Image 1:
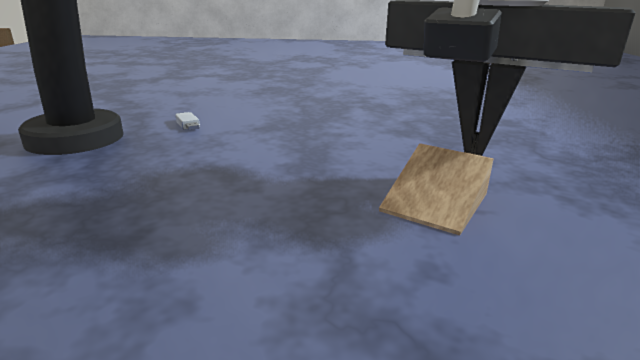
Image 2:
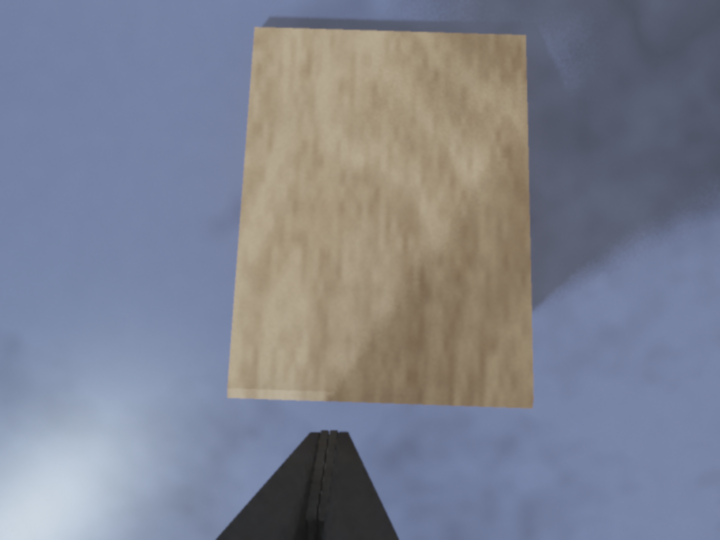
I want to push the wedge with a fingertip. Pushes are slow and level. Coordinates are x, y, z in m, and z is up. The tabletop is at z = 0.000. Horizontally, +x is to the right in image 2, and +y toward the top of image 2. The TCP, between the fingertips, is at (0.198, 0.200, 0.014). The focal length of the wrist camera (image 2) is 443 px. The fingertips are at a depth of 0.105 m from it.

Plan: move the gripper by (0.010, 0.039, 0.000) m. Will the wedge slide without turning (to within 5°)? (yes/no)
yes
